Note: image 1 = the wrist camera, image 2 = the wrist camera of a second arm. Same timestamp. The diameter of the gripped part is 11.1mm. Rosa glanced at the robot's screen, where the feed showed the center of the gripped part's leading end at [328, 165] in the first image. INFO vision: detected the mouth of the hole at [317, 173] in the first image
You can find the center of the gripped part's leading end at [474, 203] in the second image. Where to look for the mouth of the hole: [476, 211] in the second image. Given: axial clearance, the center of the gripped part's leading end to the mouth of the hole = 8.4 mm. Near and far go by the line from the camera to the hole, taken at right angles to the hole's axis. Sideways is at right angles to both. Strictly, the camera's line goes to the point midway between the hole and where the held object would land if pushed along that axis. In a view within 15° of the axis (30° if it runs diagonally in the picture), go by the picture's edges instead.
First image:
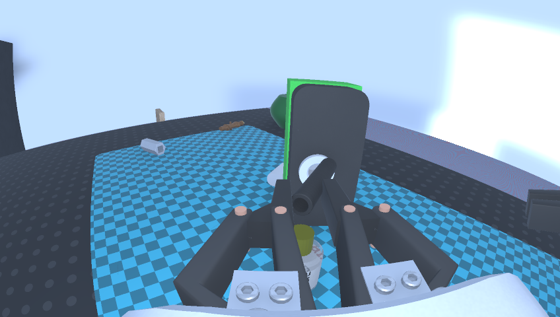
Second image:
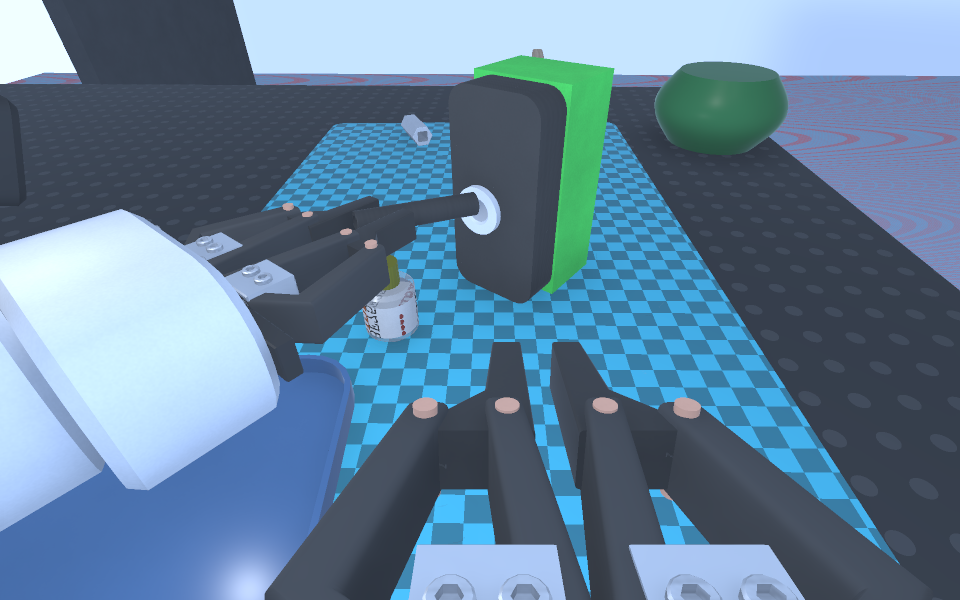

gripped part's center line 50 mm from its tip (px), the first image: [305, 198]
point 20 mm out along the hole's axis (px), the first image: [322, 186]
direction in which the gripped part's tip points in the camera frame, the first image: [0.40, -0.28, 0.87]
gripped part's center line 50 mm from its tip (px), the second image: [372, 220]
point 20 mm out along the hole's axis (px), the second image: [450, 226]
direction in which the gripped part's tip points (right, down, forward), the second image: [0.90, -0.23, 0.38]
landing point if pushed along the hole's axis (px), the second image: [485, 197]
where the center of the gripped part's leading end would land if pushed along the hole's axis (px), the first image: [326, 161]
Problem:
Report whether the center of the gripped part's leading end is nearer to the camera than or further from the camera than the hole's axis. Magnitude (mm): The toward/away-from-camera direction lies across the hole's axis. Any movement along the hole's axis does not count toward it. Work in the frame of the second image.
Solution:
nearer, 10 mm
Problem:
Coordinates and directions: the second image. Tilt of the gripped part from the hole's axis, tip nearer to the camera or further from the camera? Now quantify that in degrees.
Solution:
nearer, 18 degrees
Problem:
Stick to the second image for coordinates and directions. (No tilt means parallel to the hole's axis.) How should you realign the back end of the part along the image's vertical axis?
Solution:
Tilt it down
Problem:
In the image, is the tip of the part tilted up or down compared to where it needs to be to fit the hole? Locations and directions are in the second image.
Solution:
down
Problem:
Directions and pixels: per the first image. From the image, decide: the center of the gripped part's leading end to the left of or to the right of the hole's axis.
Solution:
right
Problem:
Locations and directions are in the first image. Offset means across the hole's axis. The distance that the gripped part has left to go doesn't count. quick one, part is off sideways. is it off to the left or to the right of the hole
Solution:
to the right
